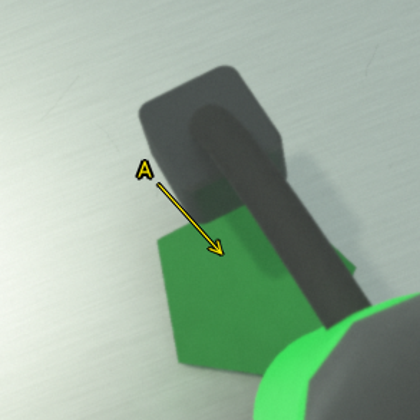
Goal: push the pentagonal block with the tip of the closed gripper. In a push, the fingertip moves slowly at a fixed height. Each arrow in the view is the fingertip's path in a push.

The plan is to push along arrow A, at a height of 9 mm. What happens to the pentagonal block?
It slides along with almost no turn.
